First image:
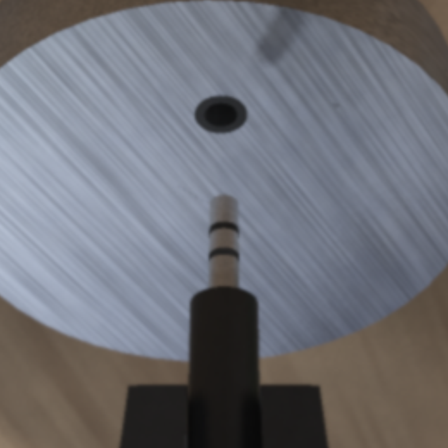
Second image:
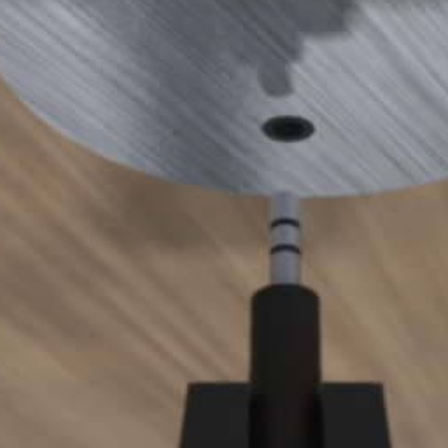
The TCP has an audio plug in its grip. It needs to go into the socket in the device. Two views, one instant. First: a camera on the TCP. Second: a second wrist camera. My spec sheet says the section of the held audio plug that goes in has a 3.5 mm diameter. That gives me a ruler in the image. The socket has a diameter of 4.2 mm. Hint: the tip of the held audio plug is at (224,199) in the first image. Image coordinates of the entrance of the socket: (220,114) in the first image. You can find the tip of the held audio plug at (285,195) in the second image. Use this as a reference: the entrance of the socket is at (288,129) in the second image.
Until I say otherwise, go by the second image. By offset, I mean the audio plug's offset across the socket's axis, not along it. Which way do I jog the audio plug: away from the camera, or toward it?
away
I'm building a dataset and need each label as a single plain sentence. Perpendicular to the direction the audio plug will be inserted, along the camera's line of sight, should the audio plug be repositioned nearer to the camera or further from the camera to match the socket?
It should be repositioned further from the camera.
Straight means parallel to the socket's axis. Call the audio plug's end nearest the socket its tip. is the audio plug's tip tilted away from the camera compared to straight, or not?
yes
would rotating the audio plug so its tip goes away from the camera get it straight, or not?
no
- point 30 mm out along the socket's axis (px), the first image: (223,313)
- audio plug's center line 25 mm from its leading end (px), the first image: (224,395)
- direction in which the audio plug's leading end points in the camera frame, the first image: [0.00, -0.75, 0.66]
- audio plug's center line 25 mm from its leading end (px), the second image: (285,394)
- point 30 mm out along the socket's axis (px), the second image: (285,361)
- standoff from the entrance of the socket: 11 mm
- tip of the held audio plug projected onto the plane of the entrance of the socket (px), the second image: (286,115)
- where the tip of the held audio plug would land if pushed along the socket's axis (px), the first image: (222,133)
